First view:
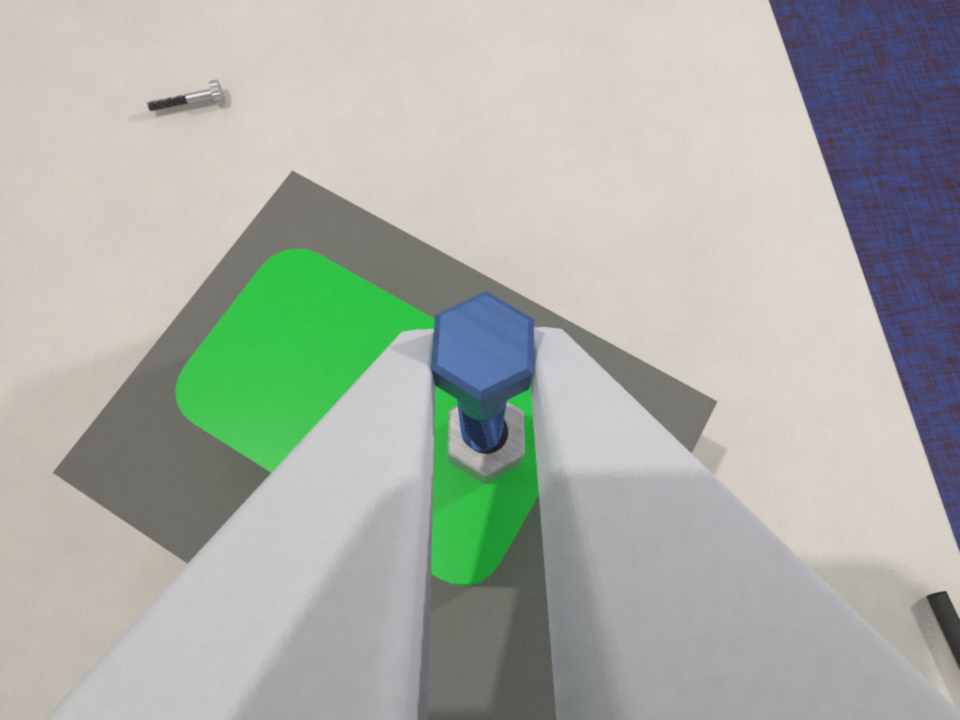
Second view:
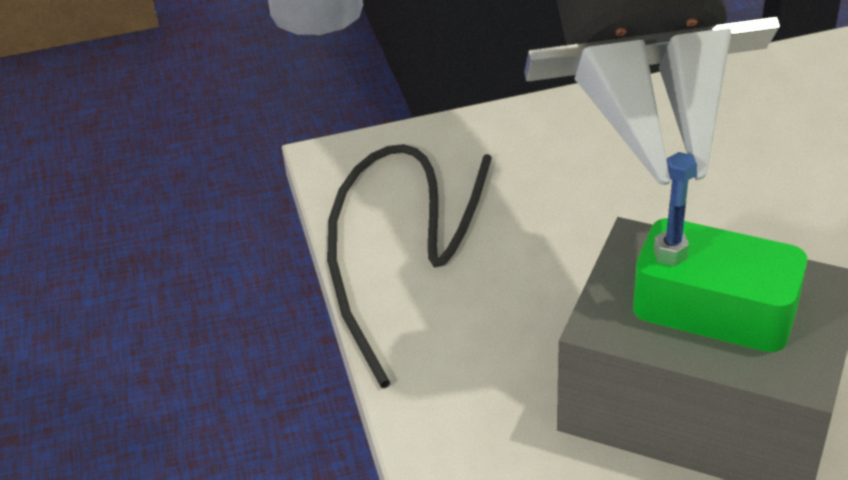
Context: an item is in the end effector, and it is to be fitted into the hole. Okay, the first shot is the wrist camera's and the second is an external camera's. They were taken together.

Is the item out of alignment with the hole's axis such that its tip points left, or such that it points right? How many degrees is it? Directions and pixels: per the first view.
0°
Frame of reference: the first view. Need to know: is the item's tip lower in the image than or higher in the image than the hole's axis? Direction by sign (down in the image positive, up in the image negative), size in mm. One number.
-0.1
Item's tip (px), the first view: (481, 431)
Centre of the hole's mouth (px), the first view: (486, 431)
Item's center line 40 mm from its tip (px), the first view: (482, 365)
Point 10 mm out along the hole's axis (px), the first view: (486, 419)
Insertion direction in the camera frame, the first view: [0.00, 0.32, 0.95]
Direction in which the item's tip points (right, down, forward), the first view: [0.00, 0.32, 0.95]
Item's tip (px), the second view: (674, 239)
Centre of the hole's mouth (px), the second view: (672, 240)
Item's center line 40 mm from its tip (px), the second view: (680, 175)
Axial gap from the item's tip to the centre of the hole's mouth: 0.1 mm
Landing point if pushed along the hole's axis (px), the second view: (673, 240)
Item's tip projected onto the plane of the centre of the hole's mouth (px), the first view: (481, 431)
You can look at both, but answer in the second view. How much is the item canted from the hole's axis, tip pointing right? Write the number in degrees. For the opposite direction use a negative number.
0
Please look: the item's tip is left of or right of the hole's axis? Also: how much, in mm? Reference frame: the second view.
Right, 0.9 mm
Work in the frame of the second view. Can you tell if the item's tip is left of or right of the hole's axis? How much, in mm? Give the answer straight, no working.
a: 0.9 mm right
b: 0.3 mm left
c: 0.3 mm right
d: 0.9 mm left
a
